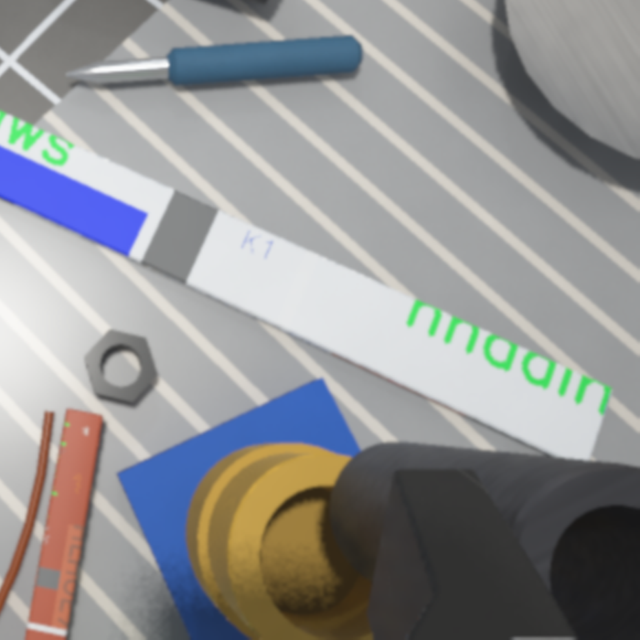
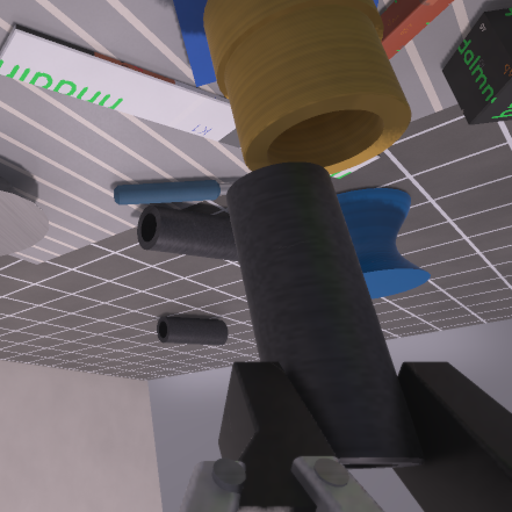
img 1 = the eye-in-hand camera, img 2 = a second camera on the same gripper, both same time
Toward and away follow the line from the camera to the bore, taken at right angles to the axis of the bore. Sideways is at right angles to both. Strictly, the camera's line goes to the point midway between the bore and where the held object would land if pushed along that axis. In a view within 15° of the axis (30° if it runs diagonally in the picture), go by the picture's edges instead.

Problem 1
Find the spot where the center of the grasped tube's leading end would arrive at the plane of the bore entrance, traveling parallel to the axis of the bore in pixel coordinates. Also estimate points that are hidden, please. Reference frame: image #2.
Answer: [269, 162]
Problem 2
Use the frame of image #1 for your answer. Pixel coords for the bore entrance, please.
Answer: [332, 561]
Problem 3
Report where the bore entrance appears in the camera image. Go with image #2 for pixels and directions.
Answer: [323, 142]
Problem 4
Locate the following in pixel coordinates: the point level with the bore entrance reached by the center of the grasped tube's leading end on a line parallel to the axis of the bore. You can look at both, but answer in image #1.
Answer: [385, 511]
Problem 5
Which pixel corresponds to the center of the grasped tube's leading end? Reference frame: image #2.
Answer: [276, 189]
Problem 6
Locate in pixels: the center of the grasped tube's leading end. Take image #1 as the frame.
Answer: [401, 514]
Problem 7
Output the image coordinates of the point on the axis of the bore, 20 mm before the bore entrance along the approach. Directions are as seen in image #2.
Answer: [347, 214]
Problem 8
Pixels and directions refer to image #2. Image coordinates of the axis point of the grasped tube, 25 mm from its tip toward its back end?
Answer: [301, 281]
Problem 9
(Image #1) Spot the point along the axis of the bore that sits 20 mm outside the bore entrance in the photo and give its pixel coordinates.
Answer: [367, 576]
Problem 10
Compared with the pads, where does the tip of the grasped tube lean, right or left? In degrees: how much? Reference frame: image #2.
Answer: 0°
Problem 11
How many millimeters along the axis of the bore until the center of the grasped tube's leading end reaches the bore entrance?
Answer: 8 mm
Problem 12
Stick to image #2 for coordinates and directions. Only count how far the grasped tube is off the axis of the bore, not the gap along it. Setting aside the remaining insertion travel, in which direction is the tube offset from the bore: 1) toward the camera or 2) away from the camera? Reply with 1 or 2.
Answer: 2
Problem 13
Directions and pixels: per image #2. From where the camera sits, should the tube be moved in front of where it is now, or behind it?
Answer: in front
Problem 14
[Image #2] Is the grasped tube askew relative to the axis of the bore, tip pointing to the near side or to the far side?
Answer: Far side
